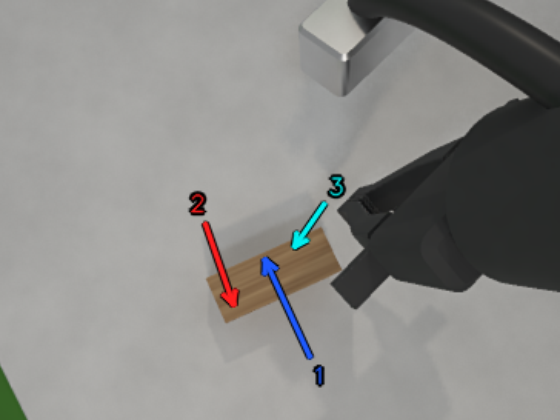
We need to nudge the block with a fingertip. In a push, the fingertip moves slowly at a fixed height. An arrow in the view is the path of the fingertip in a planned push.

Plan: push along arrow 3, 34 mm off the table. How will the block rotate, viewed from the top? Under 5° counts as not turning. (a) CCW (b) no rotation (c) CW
c
